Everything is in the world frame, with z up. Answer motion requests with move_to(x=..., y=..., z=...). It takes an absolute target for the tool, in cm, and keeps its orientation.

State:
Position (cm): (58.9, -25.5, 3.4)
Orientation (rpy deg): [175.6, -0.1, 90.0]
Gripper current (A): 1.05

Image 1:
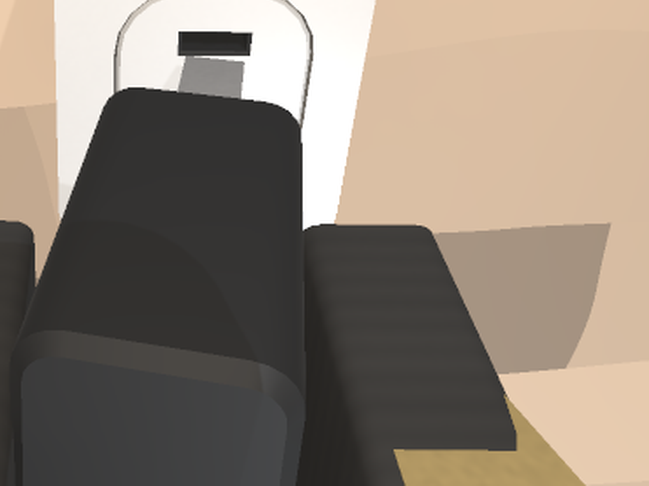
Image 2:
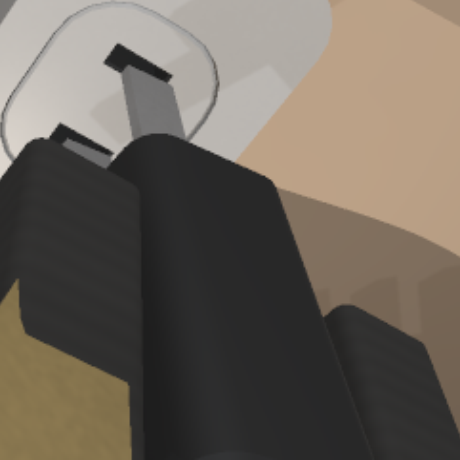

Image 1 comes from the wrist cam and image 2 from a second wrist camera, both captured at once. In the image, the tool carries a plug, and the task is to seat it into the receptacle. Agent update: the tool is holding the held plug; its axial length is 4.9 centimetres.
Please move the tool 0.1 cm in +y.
move_to(x=58.9, y=-25.4, z=3.4)
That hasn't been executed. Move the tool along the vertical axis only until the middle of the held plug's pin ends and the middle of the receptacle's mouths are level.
move_to(x=58.9, y=-25.5, z=3.1)
